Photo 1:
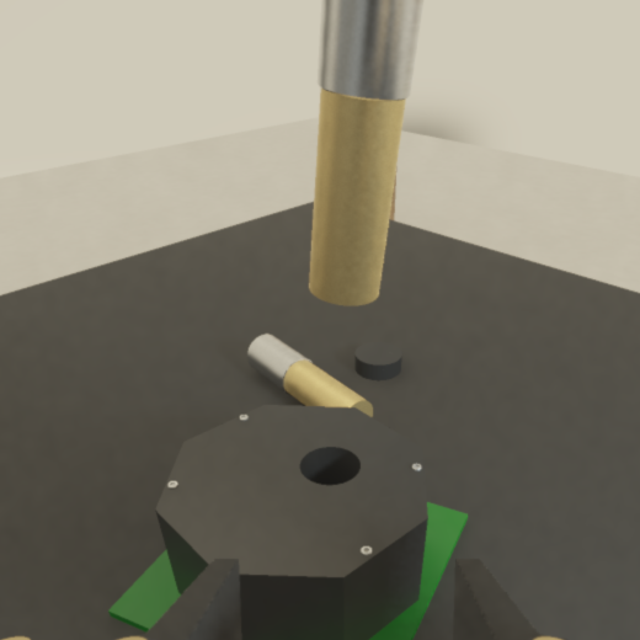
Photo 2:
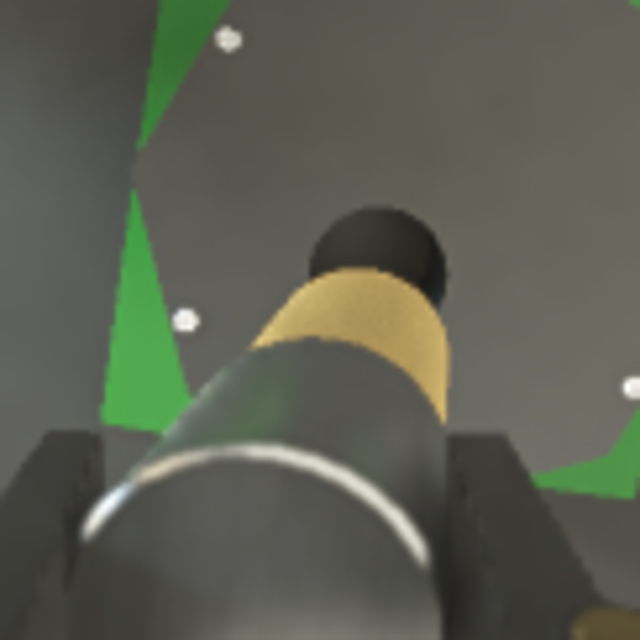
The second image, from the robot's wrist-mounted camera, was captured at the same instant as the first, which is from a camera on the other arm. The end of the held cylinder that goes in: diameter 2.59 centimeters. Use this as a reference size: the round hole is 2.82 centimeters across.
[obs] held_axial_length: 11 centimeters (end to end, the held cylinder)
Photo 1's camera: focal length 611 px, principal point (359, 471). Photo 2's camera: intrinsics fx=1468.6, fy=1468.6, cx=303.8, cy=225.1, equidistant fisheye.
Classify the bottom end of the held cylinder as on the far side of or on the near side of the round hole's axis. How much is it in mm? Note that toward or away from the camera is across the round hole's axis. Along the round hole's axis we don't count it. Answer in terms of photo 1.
near side, 2.0 mm
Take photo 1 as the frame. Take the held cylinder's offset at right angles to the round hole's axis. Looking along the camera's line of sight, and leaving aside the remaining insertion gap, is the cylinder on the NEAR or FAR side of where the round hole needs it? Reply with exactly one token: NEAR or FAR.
NEAR
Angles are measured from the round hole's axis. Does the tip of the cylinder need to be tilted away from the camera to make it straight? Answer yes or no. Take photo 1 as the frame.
no
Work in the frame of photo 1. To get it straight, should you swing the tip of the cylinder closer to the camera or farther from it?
closer
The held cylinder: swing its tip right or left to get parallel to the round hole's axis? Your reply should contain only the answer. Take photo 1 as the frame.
right
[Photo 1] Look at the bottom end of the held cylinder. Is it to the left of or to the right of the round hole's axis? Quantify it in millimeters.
right, 6.8 mm
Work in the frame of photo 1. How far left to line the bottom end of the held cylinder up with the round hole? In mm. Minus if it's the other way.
6.8
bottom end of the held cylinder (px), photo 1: (344, 289)
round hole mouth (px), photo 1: (330, 465)
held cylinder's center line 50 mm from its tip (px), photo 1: (358, 140)
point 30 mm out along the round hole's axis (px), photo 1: (328, 411)
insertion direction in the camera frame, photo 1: [-0.01, 0.77, 0.64]
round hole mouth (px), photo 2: (378, 276)
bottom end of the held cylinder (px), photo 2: (358, 358)
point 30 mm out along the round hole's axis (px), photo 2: (386, 298)
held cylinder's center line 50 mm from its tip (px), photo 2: (326, 440)
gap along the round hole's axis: 85.5 mm
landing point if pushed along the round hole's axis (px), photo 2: (342, 277)
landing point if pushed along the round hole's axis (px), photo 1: (345, 467)
